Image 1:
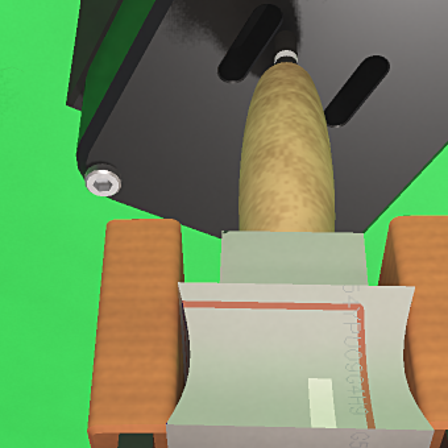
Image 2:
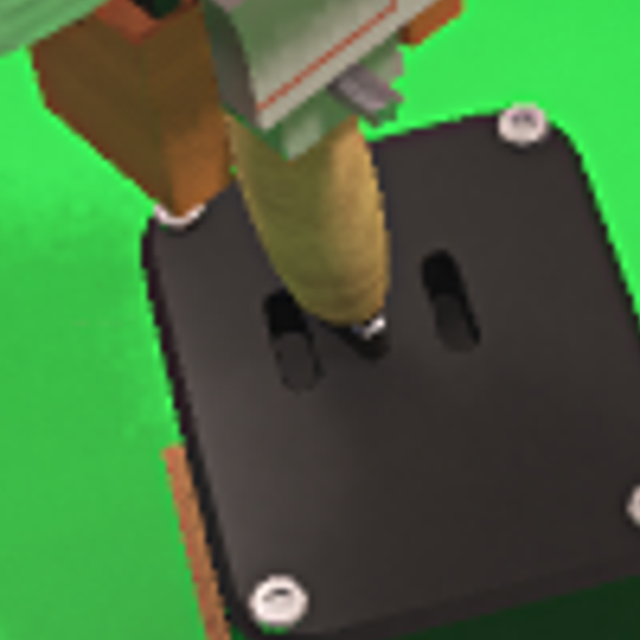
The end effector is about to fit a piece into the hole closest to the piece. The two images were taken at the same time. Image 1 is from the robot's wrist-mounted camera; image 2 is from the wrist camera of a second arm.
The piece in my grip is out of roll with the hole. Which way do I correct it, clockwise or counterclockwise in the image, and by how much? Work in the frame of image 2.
Clockwise, by 29°.
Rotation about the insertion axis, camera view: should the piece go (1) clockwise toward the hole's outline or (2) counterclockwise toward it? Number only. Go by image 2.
1
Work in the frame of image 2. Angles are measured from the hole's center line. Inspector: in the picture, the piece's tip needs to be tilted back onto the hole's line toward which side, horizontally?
Left
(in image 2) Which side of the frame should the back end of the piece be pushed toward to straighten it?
Right
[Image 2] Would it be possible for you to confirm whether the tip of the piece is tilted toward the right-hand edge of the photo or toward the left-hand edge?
It is tilted toward the right-hand edge.
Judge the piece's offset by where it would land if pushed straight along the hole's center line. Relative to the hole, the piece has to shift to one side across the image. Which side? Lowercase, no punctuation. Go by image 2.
left
